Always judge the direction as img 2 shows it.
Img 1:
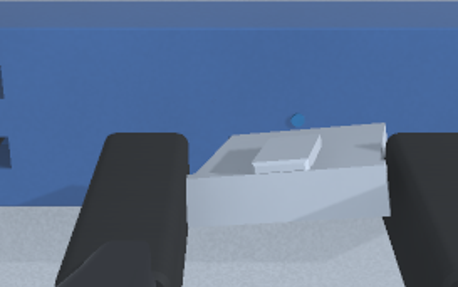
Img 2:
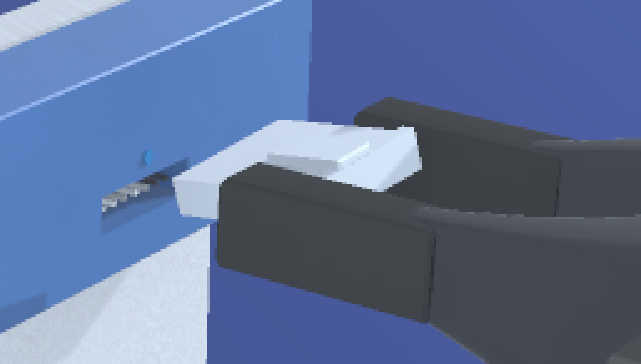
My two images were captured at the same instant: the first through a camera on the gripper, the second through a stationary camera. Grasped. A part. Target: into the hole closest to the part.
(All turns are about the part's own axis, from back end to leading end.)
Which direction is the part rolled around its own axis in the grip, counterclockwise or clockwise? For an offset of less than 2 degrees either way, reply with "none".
counterclockwise
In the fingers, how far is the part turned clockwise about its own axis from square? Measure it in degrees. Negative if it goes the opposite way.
-7.5
